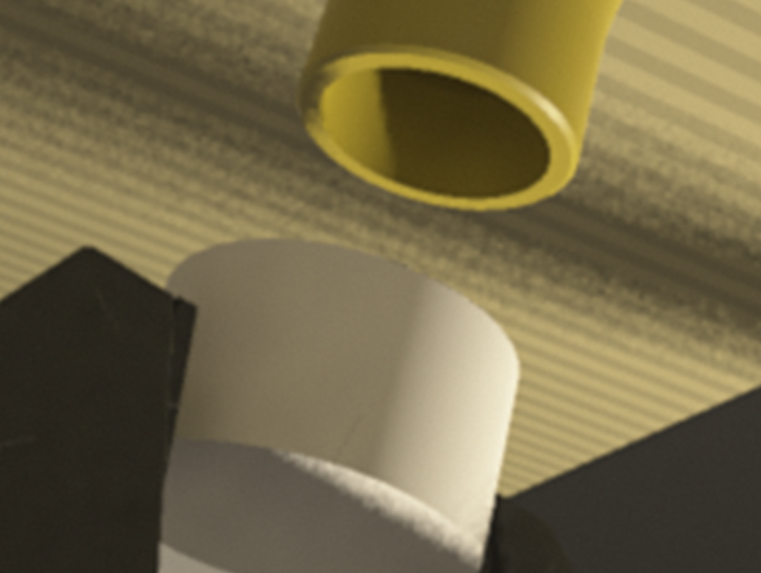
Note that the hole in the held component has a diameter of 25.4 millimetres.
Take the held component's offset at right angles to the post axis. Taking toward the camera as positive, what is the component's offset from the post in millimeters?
-3.1 mm

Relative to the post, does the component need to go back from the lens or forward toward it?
Forward toward the lens, 3.1 mm.

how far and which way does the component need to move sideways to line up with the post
2.7 mm right

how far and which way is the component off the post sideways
2.7 mm left

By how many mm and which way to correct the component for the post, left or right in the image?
2.7 mm right

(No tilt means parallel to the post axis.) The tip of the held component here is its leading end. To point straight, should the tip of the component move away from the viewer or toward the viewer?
toward

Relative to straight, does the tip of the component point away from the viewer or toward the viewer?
away

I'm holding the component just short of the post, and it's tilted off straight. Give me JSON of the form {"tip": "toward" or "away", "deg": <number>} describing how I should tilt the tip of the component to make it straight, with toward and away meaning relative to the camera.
{"tip": "toward", "deg": 5}
